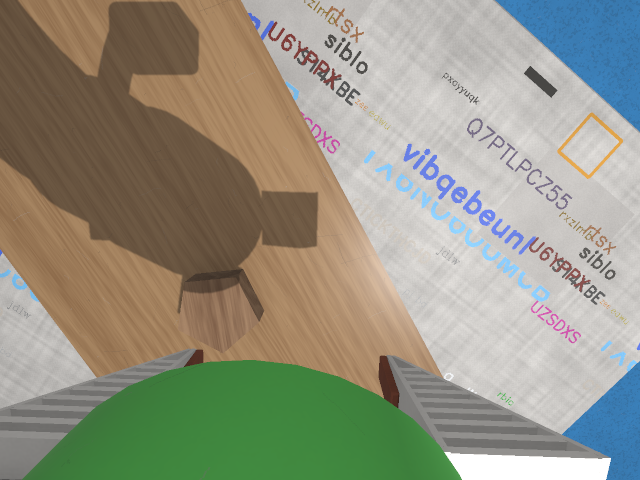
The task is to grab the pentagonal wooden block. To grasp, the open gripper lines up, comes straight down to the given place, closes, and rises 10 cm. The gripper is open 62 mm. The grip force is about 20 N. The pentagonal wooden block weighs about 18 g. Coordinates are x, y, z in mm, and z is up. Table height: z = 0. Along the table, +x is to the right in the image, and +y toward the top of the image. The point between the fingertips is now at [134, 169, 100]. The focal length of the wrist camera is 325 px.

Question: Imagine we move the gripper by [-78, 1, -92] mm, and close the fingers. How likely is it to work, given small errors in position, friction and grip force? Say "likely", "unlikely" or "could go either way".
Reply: unlikely
